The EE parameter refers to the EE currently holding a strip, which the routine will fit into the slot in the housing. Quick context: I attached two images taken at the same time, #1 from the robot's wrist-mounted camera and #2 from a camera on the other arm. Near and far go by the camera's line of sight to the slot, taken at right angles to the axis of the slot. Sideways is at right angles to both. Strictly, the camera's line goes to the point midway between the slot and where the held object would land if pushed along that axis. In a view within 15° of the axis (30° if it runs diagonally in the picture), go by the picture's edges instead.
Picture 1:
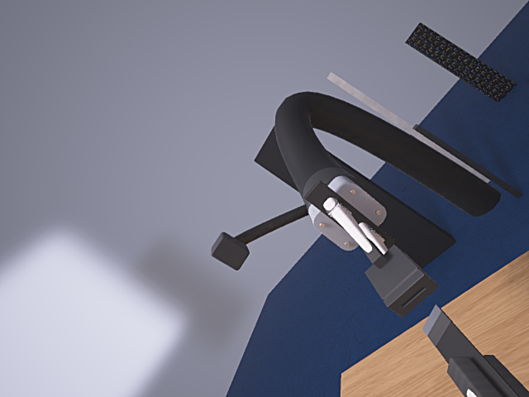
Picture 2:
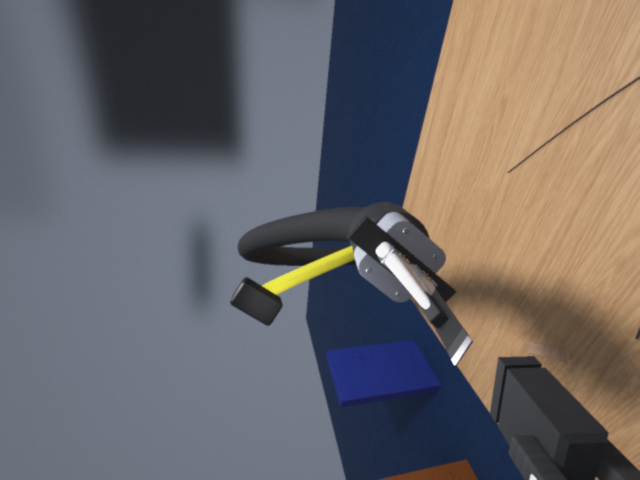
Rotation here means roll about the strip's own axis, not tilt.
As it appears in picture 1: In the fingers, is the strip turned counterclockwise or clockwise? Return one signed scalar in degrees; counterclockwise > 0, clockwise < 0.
-17
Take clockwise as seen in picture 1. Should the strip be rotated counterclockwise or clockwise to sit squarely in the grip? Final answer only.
Counterclockwise
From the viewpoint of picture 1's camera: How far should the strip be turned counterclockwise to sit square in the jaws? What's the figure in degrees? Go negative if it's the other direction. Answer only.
17
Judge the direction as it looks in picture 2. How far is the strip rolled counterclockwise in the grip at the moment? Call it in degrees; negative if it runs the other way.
17
